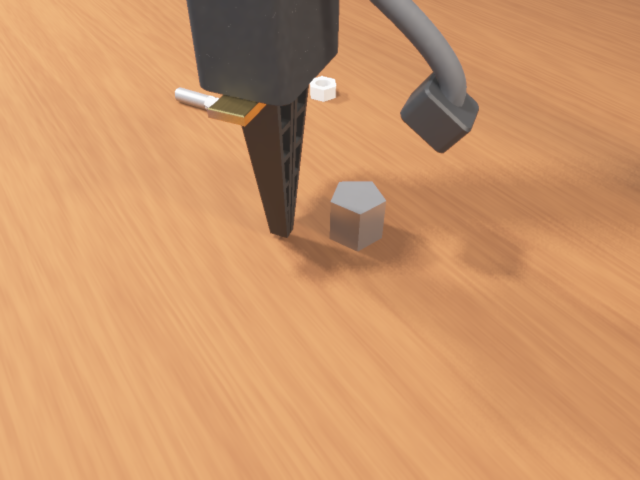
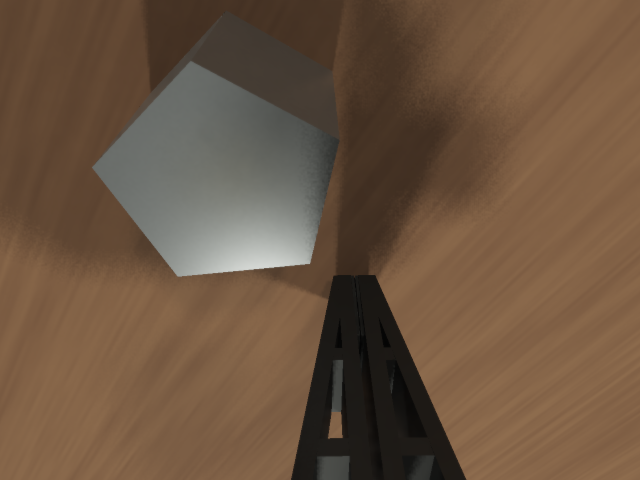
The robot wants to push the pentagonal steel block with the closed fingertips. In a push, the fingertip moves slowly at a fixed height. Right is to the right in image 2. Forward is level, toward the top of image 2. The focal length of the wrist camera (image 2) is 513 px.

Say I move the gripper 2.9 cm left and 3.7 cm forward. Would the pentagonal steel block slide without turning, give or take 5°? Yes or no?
No

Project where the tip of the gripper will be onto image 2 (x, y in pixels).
(231, 172)

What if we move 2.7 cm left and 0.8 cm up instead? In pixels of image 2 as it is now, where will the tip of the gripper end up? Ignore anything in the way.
(248, 317)
